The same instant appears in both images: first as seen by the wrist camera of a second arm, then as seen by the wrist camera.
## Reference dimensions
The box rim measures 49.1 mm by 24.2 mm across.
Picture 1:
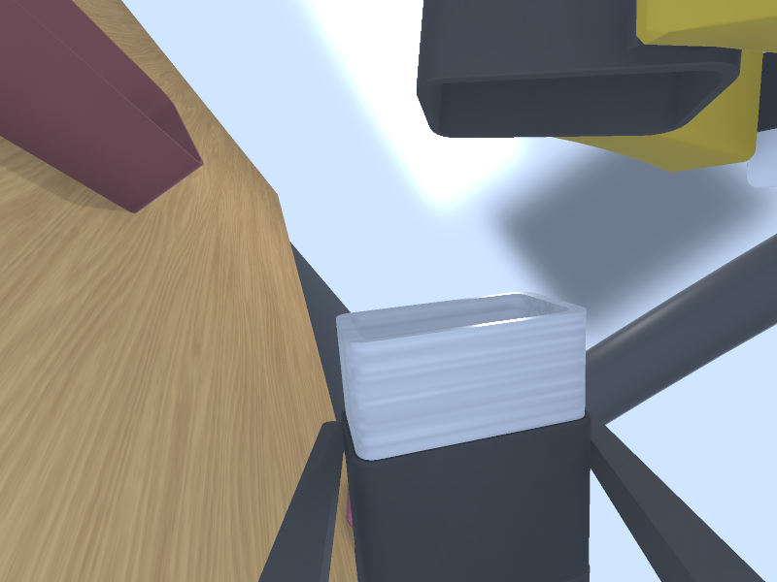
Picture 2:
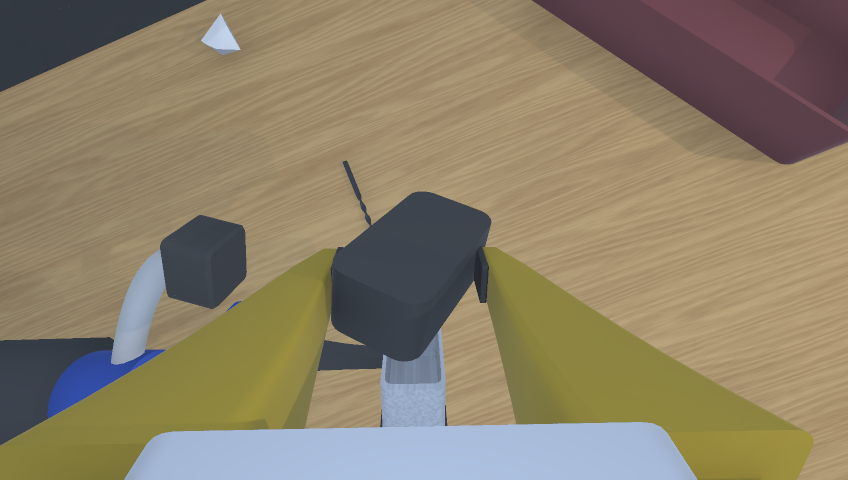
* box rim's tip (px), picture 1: (454, 312)
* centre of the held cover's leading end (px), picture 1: (554, 110)
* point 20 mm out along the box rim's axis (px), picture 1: (449, 218)
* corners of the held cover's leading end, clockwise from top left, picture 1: (409, 79), (758, 61), (675, 135), (433, 139)
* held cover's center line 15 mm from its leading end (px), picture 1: (560, 37)
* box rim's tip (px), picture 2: (413, 347)
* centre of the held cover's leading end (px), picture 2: (411, 292)
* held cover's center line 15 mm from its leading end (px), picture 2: (417, 256)
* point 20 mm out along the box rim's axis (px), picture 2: (412, 305)
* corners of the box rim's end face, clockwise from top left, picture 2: (387, 314), (439, 314), (446, 389), (379, 389)
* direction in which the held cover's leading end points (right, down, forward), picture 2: [-0.13, 0.81, 0.57]
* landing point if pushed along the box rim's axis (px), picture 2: (412, 388)
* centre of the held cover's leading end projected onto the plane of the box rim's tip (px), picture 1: (554, 299)

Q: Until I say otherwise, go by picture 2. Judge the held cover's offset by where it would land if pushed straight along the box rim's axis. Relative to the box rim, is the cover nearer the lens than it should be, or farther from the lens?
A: Nearer

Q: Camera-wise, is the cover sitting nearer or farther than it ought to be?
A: nearer

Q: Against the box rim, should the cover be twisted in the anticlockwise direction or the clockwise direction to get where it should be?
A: anticlockwise

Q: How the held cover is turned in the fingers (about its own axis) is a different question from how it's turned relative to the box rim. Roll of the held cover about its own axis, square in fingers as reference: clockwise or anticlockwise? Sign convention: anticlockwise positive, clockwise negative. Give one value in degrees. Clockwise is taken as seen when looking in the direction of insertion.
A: -29

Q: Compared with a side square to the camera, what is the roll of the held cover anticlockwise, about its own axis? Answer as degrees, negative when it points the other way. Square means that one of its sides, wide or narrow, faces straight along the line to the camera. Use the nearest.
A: -22

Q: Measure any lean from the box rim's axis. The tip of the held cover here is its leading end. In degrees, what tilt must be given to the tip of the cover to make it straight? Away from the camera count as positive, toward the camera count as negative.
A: -11°

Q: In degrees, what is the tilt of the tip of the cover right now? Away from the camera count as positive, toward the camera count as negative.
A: +11°

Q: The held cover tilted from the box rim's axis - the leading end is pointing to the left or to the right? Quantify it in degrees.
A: 7° left

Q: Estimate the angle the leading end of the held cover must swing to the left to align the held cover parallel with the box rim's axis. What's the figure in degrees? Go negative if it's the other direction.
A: -7
